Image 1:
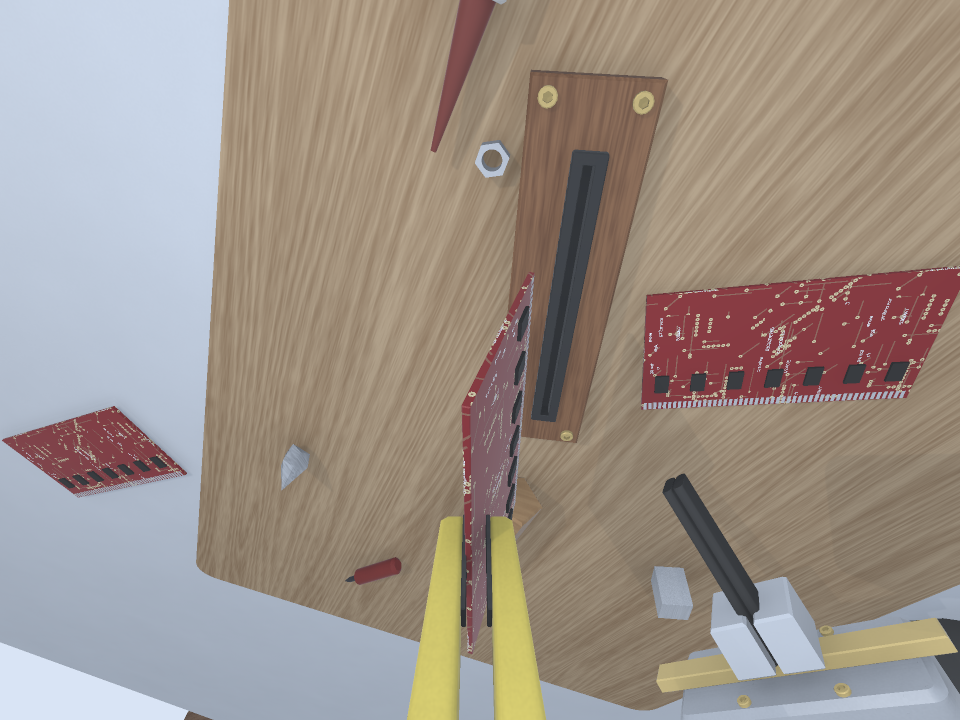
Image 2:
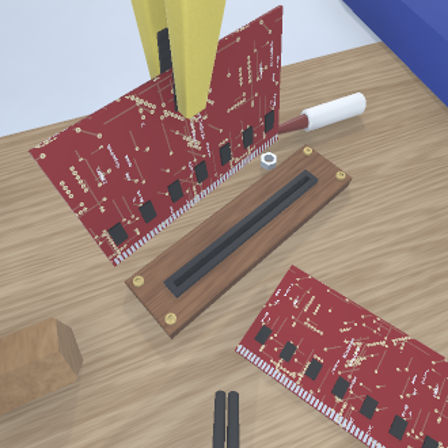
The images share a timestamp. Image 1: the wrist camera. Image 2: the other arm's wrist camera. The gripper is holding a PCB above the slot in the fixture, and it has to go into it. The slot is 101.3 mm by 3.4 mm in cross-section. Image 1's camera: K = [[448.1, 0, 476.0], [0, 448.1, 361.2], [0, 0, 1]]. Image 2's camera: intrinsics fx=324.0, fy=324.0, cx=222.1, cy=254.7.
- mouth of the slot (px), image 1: x=562, y=314
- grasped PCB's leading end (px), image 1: x=520, y=410
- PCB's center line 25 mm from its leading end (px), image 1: x=501, y=466
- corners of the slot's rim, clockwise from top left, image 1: x=582, y=169, x=594, y=169, x=548, y=414, x=540, y=413
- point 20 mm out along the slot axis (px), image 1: x=564, y=344
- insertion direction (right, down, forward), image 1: [0.12, -0.59, 0.80]
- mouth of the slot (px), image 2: x=247, y=226
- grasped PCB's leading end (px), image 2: x=204, y=195
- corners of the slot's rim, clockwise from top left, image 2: x=174, y=280, x=305, y=176, x=309, y=179, x=178, y=285
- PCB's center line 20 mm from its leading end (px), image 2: x=196, y=160
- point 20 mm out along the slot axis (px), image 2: x=250, y=204
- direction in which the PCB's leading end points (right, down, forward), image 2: [0.11, 0.55, 0.83]
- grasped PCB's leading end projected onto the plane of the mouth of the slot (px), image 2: x=206, y=232
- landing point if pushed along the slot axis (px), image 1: x=524, y=353
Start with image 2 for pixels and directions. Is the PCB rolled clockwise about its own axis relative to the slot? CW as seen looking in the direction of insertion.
no
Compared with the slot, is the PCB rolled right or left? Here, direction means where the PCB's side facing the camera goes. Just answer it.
right
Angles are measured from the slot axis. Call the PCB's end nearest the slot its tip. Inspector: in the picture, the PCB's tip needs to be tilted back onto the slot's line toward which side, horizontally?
Left
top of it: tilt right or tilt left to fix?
right
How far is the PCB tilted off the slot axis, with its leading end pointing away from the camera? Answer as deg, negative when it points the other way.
-7
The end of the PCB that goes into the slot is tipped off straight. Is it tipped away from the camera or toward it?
toward
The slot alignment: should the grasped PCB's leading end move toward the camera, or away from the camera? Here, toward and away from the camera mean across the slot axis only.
away
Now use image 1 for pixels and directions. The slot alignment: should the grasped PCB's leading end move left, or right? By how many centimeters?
1.42 cm right
